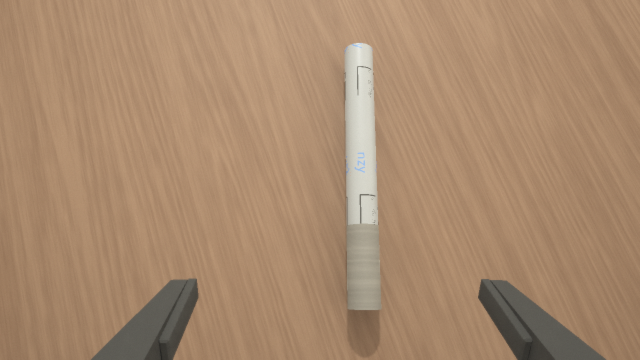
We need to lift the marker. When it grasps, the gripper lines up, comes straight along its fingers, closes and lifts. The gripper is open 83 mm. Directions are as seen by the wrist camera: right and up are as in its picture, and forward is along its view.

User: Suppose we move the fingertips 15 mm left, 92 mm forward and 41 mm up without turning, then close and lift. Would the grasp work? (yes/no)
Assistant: yes
